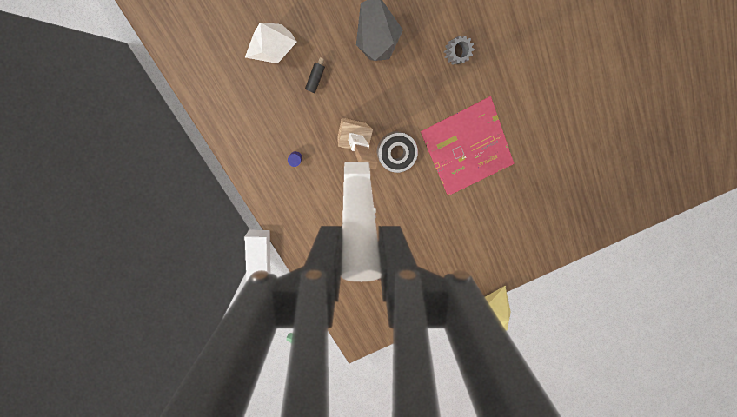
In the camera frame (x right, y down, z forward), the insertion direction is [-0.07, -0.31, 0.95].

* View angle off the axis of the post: 12.3 deg
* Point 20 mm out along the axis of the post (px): (372, 171)

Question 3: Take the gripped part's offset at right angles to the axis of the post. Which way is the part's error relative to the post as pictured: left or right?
Left
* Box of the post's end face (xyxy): [362, 161, 375, 167]

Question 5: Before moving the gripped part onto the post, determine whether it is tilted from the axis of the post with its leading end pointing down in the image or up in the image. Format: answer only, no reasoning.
Up

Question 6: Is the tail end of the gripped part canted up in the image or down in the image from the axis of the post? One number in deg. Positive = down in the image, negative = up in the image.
13.0
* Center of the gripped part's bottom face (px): (356, 168)

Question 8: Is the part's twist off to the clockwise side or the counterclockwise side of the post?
counterclockwise

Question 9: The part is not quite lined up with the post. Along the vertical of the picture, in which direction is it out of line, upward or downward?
Downward
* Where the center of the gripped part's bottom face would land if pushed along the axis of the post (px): (356, 167)
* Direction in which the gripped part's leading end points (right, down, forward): [-0.03, -0.52, 0.86]

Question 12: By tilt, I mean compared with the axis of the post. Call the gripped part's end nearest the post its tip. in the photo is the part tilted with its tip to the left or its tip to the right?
right

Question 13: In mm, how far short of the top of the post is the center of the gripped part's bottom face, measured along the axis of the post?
Hard to tell when looking along the axis: probably 0 to 11 mm. A look from the side would help.
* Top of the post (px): (369, 164)
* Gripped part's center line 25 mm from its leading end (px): (357, 189)
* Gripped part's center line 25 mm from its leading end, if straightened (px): (359, 178)
